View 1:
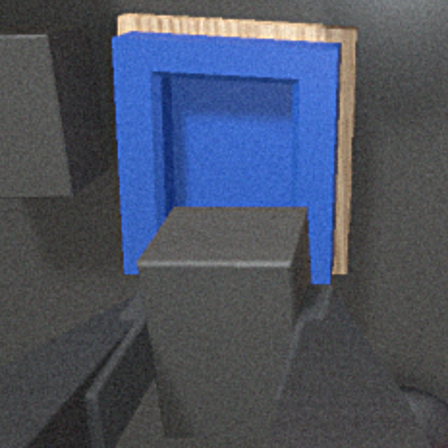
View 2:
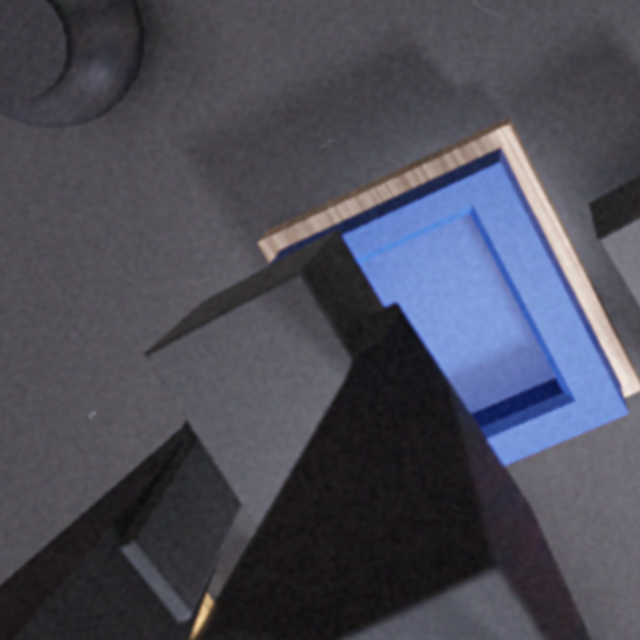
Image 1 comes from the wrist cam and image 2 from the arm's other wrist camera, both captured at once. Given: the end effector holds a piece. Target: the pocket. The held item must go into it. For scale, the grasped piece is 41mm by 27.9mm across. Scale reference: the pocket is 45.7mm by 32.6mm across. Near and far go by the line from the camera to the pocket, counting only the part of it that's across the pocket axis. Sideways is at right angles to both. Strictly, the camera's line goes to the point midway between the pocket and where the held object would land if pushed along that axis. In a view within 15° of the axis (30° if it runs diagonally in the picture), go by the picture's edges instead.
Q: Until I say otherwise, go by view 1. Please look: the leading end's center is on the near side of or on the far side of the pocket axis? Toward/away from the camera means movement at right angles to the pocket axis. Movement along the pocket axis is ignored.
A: far side
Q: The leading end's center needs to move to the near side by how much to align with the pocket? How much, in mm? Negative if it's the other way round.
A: 10
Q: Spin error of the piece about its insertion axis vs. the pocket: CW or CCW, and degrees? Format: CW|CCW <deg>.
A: CCW 3
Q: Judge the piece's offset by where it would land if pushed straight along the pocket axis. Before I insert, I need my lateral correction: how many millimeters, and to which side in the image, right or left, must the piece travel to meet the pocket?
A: 18 mm, left
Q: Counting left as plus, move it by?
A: 18 mm
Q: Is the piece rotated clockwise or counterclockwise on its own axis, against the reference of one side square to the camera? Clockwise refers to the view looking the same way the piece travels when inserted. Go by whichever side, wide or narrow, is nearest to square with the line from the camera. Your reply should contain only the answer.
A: counterclockwise
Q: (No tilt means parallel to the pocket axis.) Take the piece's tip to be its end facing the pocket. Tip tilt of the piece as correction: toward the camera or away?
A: As correction, the tip should be tilted 5° away from the camera.
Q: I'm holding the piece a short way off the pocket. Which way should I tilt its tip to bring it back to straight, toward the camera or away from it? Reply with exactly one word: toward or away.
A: away
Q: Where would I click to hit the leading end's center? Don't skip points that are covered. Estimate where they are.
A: [249, 288]
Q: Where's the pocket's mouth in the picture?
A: [225, 170]
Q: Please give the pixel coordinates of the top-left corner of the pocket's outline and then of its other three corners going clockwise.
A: [157, 78], [291, 86], [288, 256], [164, 249]
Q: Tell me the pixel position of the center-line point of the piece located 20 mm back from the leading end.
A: [225, 351]
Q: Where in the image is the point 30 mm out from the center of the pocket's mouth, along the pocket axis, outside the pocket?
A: [187, 220]
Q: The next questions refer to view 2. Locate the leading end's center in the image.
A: [331, 362]
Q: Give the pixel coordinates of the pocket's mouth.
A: [448, 340]
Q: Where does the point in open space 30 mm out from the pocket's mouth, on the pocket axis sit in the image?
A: [433, 428]
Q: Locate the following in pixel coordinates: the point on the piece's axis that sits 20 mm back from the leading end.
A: [295, 423]
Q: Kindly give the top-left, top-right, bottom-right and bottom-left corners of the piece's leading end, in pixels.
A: [207, 301], [337, 231], [453, 423], [324, 487]
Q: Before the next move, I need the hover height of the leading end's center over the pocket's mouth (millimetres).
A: 26 mm
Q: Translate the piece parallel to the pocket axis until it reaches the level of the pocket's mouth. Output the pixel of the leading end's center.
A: [359, 295]
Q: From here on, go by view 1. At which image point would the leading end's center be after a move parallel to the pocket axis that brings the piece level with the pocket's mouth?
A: [272, 235]
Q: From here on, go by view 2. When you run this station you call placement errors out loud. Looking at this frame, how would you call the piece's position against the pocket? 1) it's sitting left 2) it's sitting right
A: 1
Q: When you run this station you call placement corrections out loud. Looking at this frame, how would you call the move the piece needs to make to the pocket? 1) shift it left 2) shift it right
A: 2
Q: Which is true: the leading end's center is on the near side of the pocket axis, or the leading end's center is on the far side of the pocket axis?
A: near side
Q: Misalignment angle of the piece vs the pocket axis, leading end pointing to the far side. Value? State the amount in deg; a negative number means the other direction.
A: 4
